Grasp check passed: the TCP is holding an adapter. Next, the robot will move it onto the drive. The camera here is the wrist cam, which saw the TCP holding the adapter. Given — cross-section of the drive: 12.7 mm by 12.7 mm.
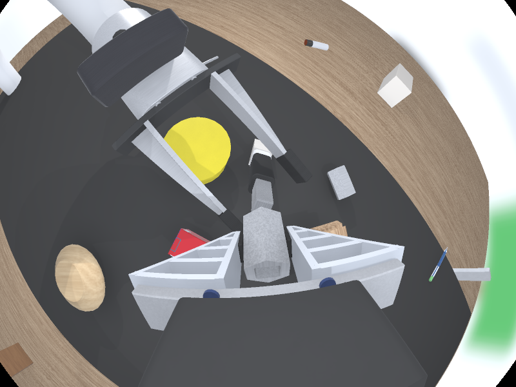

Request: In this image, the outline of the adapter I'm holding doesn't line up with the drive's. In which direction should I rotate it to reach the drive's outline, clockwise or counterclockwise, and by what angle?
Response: Clockwise, 22°.

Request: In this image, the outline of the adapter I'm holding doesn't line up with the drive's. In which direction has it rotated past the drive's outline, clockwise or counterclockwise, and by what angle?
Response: Counterclockwise, 22°.

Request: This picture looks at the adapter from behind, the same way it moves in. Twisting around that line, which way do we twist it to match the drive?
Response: Clockwise.

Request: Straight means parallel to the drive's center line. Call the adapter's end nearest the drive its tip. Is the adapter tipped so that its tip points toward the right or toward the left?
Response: Its tip points toward the left.

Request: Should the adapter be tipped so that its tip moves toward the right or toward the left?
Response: Its tip should move toward the right.

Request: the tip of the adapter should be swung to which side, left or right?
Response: right

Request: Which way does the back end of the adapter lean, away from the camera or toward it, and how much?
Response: Away from the camera, 8 degrees.
